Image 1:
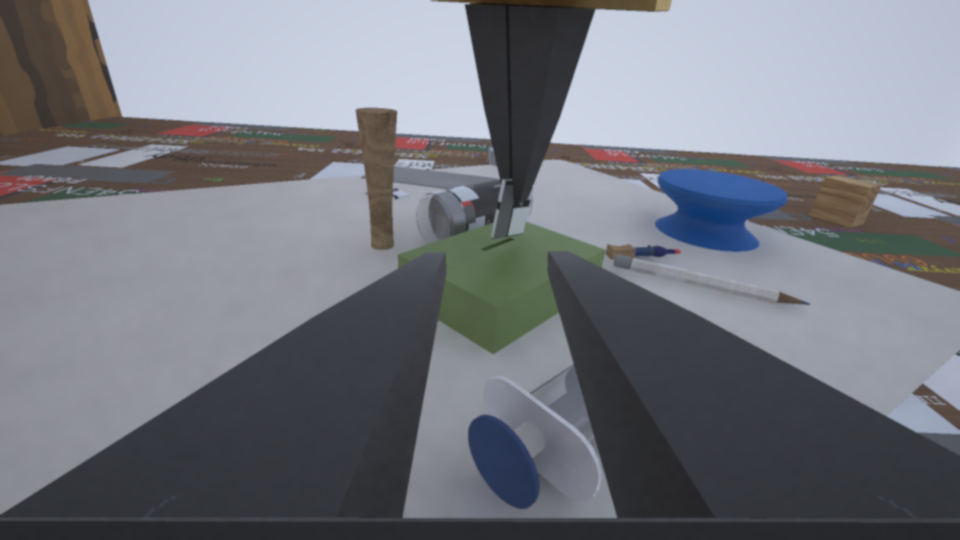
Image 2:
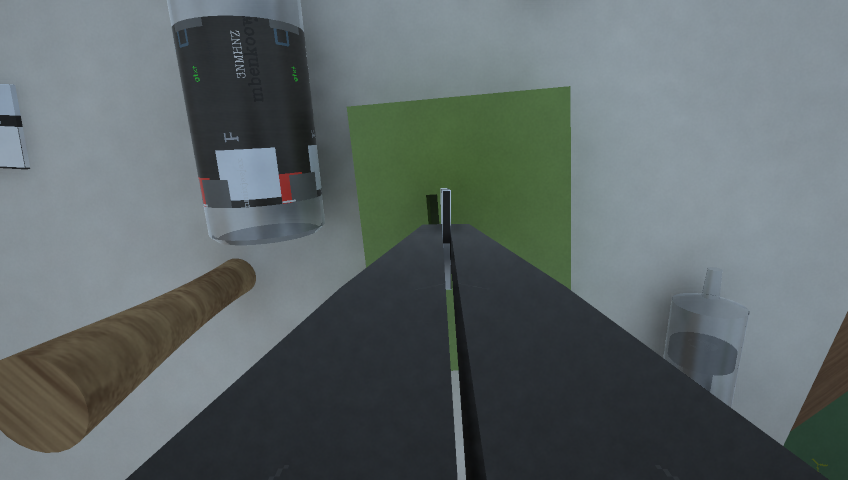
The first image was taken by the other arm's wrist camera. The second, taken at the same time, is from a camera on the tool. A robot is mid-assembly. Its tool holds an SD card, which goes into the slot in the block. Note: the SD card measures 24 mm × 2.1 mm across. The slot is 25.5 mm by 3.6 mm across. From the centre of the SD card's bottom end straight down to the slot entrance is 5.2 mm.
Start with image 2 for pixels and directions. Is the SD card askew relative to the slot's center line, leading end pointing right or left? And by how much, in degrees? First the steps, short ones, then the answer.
Leading end at [444, 226]
30 mm back along its center line: [446, 239]
If it were straight, that would be at [439, 252]
The difference has a component of 6.5 px right
At about 4.08 px/mm, that's 6.5 / 4.08 = 1.6 mm
Its rear end leans asin(1.6 / 30) = 3° that way, so its leading end points left
Answer: 3° left
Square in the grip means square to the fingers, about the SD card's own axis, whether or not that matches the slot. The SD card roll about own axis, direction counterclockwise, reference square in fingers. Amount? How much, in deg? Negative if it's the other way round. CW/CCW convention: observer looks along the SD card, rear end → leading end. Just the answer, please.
0
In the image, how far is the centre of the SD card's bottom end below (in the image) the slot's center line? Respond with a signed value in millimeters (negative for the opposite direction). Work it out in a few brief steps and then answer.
Leading end at [444, 226], slot at [434, 233]
Gap along the axis ≈ 5.2 mm
Pushed straight in, it lands at [444, 223]
Its miss has a component of 10.1 px up in the image
Scale that way ≈ 2.98 px/mm
Offset = 10.1 / 2.98 = 3.4 mm
Answer: -3.4
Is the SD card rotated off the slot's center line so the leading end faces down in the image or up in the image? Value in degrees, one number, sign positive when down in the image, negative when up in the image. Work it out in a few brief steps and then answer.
Leading end at [444, 226]
30 mm back along its center line: [446, 239]
If it were straight, that would be at [439, 252]
The difference has a component of 12.7 px up in the image
At about 3.95 px/mm, that's 12.7 / 3.95 = 3.2 mm
Its rear end leans asin(3.2 / 30) = 6° that way, so its leading end points down in the image
Answer: 6
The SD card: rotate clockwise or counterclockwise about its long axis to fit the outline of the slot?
Counterclockwise
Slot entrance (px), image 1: [498, 244]
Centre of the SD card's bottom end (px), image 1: [507, 236]
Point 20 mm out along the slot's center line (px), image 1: [500, 209]
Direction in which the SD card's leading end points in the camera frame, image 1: [-0.17, 0.90, 0.41]
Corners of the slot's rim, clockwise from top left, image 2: [426, 194], [437, 194], [442, 269], [432, 270]
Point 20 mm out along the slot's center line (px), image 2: [430, 249]
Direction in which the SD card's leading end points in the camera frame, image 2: [0.02, -0.13, 0.99]
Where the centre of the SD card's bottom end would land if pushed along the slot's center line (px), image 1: [506, 244]
